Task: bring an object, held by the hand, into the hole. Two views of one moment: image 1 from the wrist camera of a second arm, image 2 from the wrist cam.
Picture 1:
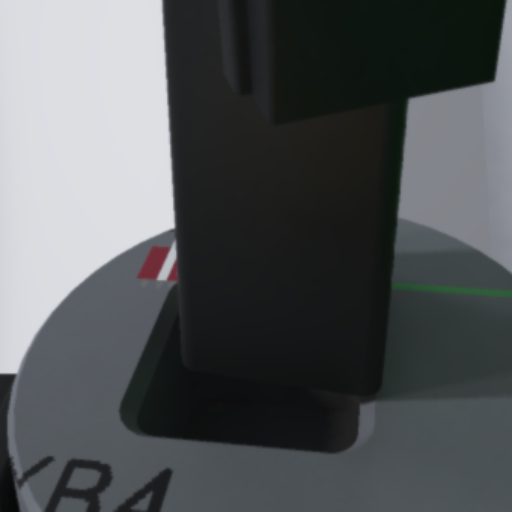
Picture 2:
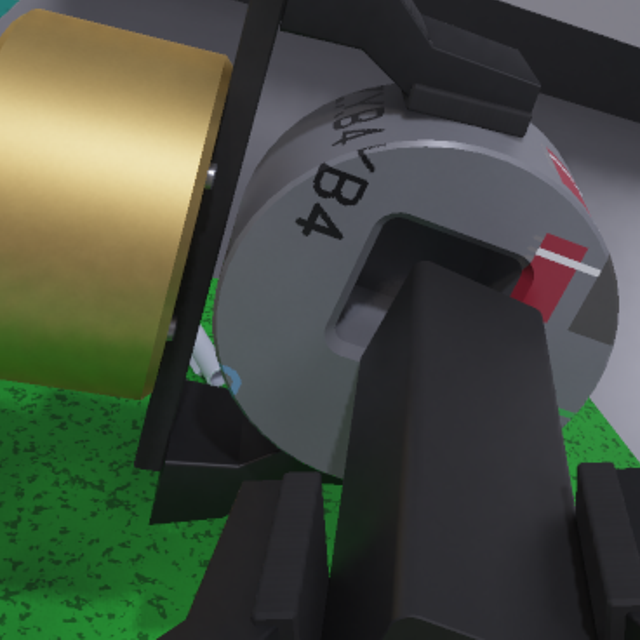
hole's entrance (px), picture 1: (260, 351)
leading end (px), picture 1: (295, 311)
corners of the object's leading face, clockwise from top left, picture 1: (227, 242), (393, 263), (380, 400), (177, 369)
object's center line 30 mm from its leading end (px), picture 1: (299, 134)
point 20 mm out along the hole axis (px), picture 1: (256, 229)
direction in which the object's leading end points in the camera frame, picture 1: [-0.02, 0.90, 0.43]
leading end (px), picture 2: (450, 339)
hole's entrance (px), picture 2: (429, 305)
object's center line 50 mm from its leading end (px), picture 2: (452, 550)
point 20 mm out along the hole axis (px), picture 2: (436, 370)
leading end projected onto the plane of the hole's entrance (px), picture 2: (449, 333)
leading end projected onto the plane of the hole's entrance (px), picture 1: (295, 323)

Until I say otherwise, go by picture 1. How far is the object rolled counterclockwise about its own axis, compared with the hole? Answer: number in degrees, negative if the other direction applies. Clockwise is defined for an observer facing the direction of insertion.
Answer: -3

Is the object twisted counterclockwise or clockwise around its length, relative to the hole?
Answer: clockwise

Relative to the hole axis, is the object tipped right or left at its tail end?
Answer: right

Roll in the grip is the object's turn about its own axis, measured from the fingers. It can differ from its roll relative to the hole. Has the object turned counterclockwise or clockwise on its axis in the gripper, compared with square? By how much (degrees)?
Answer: clockwise, 28°

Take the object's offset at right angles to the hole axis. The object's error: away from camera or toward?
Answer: Away from the camera.

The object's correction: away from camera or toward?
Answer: Toward the camera.

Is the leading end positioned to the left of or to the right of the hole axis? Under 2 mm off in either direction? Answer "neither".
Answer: right

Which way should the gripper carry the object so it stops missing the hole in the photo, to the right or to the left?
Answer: It should carry it to the left.

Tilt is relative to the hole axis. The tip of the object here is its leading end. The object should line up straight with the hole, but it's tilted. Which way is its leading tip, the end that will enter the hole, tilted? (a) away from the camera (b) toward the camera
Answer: a

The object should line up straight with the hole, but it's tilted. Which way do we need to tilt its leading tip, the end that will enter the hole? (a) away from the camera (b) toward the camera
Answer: b
